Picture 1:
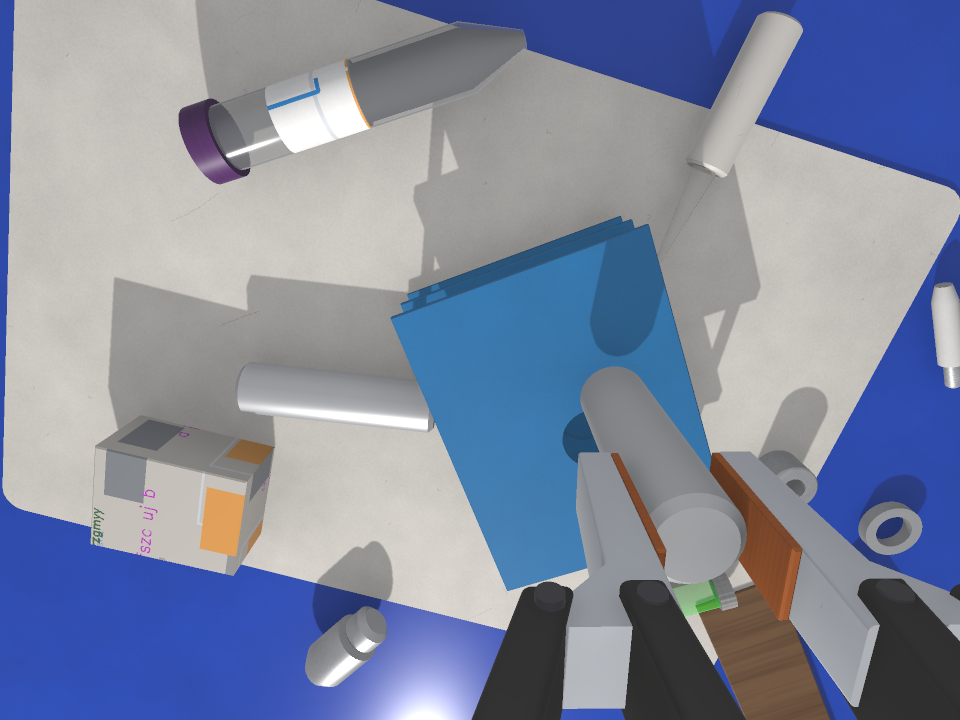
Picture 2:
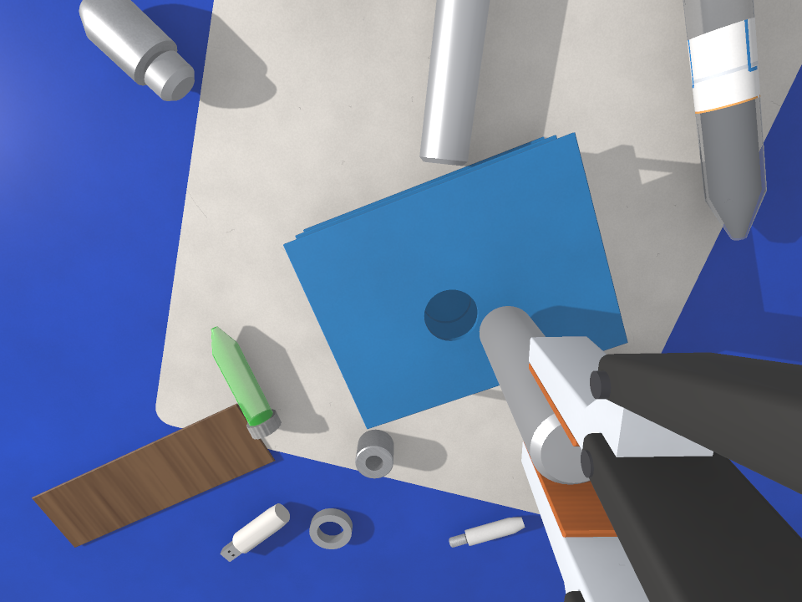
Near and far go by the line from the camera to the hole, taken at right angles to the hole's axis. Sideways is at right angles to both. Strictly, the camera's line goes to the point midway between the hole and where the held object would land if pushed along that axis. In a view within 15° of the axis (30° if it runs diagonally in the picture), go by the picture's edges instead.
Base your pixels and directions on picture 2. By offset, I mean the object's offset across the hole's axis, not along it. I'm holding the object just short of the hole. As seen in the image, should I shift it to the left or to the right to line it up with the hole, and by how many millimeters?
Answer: To the left, 17.7 mm
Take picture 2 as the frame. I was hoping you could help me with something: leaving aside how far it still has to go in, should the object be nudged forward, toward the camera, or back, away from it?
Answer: forward
